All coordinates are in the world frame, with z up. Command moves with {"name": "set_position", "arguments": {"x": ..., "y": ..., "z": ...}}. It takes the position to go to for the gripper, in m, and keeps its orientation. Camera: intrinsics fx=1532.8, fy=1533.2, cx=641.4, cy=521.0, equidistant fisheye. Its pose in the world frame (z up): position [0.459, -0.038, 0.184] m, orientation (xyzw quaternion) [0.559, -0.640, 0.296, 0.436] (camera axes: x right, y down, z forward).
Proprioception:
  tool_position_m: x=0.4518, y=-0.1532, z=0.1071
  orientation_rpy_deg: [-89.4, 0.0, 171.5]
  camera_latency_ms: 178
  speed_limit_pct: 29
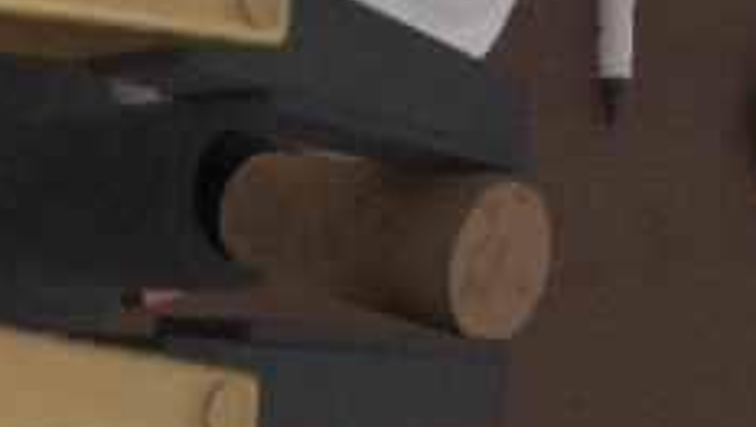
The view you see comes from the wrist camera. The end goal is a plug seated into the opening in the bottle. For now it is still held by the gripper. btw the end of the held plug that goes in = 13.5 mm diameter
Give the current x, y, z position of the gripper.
x=0.4518, y=-0.1532, z=0.1071
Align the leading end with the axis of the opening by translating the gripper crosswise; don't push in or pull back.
{"name": "set_position", "arguments": {"x": 0.4534, "y": -0.1560, "z": 0.1071}}
